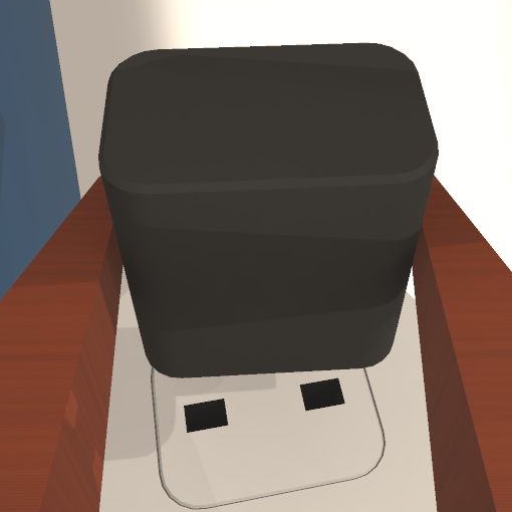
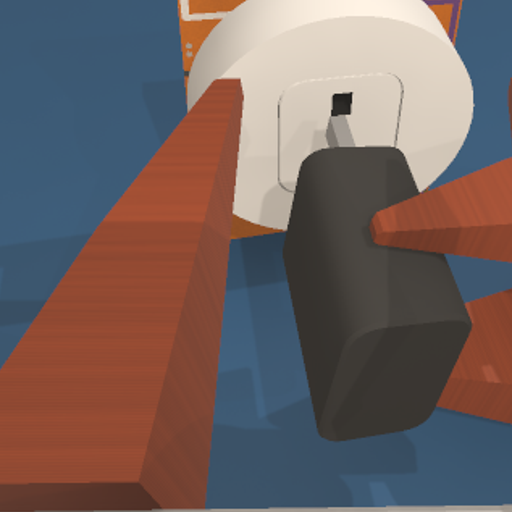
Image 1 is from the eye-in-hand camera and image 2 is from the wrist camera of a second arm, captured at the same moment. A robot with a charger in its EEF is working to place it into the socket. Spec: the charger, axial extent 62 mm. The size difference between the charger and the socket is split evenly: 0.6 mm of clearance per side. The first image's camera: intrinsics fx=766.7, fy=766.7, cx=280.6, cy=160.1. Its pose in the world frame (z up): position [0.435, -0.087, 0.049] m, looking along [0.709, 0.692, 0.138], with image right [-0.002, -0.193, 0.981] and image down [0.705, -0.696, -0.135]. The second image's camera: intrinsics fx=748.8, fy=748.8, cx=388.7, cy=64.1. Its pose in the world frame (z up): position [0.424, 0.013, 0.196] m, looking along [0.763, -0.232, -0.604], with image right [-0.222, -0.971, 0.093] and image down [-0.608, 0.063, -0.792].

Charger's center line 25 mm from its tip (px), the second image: (349, 233)
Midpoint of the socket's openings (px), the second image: (339, 135)
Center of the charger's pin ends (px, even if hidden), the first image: (268, 355)
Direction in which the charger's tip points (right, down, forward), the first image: [-0.01, 0.67, 0.74]
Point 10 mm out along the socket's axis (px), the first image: (264, 379)
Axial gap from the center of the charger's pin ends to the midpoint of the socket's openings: 9 mm
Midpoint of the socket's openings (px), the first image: (264, 404)
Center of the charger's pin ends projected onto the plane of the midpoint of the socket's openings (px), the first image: (268, 377)
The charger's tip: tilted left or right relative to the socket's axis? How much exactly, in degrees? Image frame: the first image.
0°
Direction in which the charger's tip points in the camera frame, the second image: [-0.27, -0.60, 0.75]
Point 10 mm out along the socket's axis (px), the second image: (347, 162)
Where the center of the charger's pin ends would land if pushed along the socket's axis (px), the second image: (320, 133)
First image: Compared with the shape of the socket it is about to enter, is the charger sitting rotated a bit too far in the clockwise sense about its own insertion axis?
Yes
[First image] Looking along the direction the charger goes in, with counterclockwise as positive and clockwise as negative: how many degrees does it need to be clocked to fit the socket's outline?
7°
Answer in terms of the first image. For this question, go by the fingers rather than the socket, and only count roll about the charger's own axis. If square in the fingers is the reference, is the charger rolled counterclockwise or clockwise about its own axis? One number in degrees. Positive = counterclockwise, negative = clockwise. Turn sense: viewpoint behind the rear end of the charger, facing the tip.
3
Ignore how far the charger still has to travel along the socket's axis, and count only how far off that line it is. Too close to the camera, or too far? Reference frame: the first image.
Too far.
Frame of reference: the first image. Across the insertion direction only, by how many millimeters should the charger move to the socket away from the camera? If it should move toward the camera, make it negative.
-5 mm
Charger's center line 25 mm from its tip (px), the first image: (267, 278)
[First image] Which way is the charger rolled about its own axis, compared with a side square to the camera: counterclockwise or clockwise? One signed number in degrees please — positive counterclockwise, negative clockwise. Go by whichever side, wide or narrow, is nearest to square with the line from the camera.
3
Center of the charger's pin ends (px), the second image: (327, 157)
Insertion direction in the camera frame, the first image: [-0.01, 0.67, 0.74]
